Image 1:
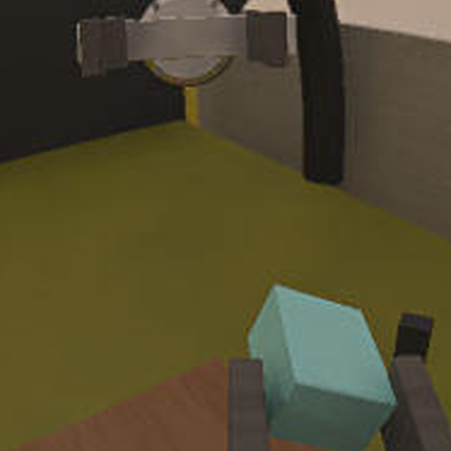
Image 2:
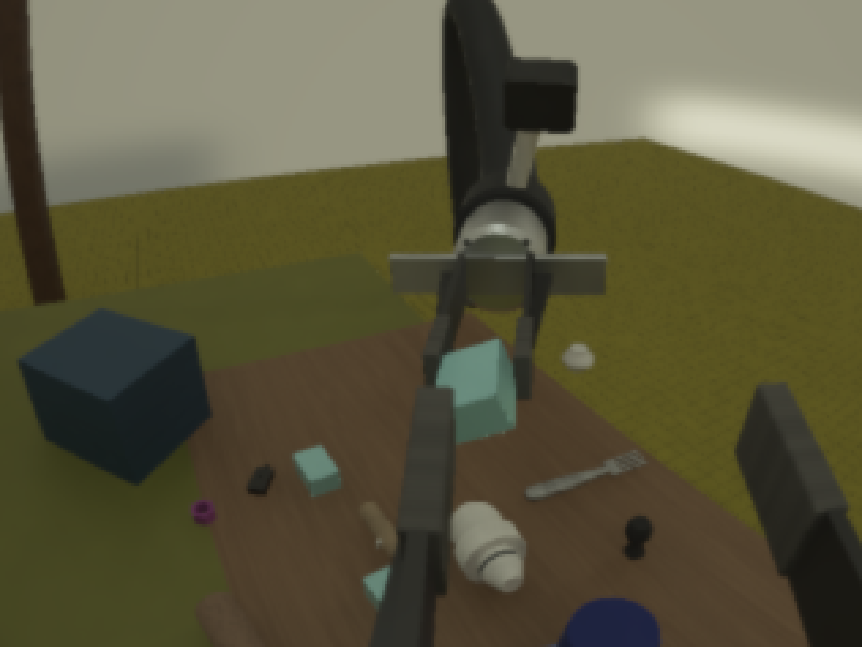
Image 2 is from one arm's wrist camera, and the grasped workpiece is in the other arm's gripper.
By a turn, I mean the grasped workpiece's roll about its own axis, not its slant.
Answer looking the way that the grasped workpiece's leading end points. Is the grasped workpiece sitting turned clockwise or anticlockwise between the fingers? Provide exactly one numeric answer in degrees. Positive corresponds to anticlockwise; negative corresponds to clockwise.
-20
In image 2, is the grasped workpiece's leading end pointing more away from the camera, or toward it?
toward
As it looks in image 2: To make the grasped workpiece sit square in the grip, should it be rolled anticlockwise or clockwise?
clockwise
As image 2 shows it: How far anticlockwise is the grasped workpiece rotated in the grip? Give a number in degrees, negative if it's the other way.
20
